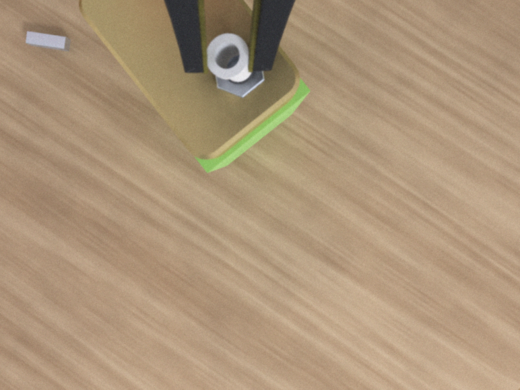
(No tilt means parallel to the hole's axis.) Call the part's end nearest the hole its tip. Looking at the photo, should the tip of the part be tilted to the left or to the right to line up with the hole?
To the left.
